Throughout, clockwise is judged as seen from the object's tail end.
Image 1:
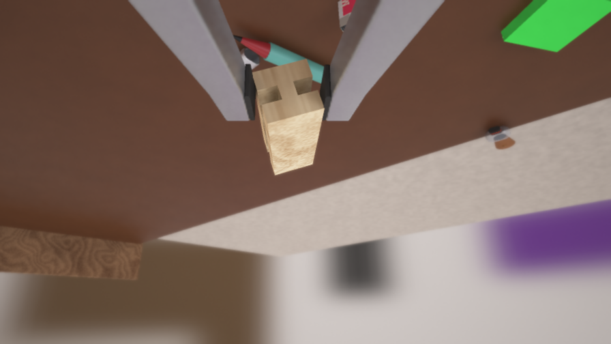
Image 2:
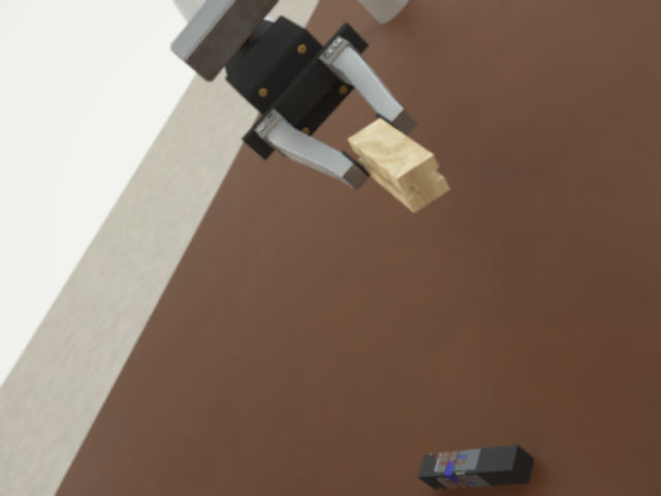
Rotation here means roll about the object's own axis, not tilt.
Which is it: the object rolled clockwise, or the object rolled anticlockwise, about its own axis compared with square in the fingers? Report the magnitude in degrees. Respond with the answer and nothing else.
anticlockwise, 17°
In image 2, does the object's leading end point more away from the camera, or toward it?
toward
